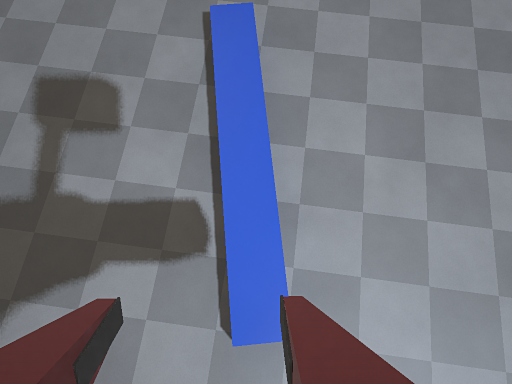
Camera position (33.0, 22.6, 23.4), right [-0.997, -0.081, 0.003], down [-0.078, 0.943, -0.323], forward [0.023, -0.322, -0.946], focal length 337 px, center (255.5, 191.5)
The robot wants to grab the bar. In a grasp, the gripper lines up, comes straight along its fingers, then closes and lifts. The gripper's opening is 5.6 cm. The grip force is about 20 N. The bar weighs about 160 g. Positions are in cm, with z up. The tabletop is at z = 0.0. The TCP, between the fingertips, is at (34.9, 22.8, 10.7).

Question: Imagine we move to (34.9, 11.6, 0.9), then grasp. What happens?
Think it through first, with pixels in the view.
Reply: Open fingertips: (202, 148) and (278, 147)
Their height above the table: 0.9 cm
Way in: clear.
The fingers overlap it by 1.6 cm from their tips.
Width at the pads: 3.6 cm
Once gripped, the pads press on it about 5° from head-on.
Weight: about 160 g
Center of mass: (244, 150)
The pads can hold that.
Answer: It's held firmly, and lifts cleanly.

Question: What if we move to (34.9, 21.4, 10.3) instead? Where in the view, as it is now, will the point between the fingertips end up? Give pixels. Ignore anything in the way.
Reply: (207, 270)

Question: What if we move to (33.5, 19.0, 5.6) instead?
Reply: (250, 235)

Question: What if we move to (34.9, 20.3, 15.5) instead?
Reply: (184, 204)

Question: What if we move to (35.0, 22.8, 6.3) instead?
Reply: (211, 307)
